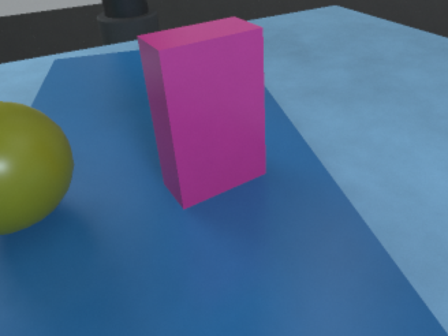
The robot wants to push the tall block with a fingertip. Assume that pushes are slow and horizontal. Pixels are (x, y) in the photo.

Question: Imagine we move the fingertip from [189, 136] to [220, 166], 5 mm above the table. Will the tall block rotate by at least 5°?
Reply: Yes
